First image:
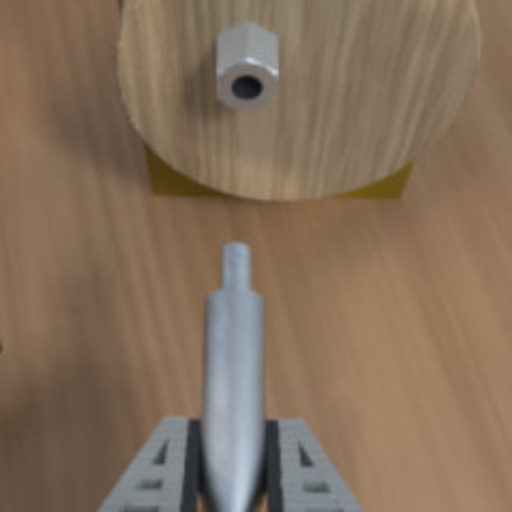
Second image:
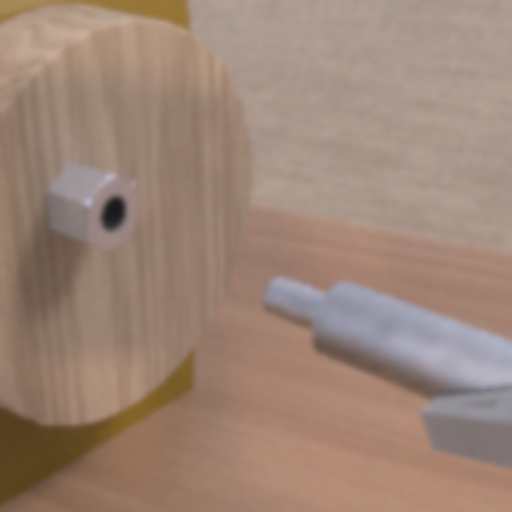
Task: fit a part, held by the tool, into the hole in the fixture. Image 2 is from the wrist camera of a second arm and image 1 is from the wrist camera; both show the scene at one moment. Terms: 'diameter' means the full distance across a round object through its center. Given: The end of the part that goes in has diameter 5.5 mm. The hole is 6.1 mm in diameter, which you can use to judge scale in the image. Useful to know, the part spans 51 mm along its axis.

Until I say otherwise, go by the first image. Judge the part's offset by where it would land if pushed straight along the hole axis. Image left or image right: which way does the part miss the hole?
Image left
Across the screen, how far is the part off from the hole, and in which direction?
1.7 mm to the left
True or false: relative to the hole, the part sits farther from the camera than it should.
True
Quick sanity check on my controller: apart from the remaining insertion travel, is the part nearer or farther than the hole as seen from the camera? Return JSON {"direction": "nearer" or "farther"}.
{"direction": "farther"}
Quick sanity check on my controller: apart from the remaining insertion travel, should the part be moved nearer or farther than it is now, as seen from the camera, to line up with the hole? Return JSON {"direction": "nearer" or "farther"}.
{"direction": "nearer"}
